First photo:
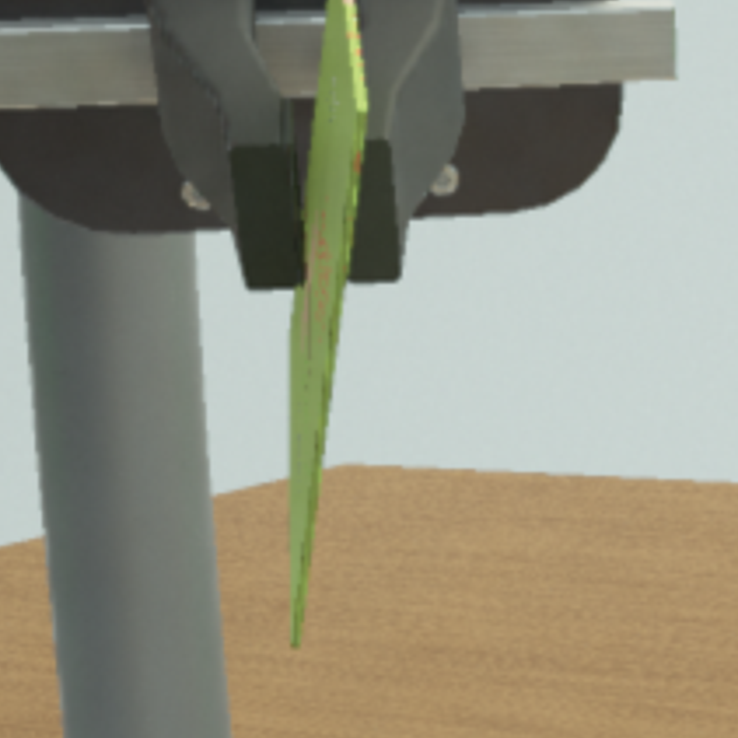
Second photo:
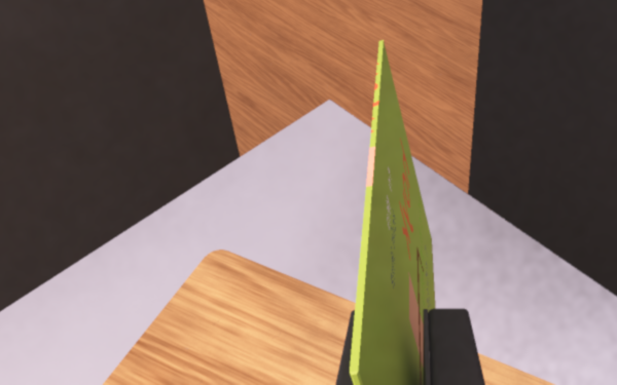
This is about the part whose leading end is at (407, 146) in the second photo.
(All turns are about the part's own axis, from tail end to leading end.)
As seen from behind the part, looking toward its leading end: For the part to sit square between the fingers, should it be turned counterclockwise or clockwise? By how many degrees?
11.4° clockwise

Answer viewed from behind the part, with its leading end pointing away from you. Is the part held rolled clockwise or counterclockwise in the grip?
counterclockwise
